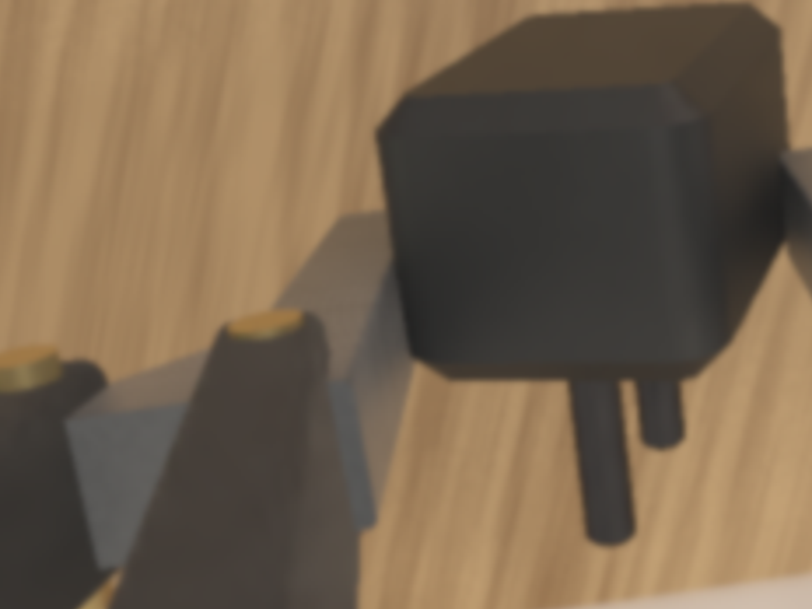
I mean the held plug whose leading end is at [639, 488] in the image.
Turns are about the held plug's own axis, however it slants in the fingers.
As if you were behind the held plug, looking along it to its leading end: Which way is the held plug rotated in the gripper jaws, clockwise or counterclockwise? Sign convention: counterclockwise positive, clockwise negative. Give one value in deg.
-17

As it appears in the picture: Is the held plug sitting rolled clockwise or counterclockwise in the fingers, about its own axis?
clockwise

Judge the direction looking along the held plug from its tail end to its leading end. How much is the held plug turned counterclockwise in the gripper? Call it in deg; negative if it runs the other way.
-17

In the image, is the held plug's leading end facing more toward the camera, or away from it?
away

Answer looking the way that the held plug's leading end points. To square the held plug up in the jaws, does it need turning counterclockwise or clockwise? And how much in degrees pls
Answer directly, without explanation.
counterclockwise, 17°
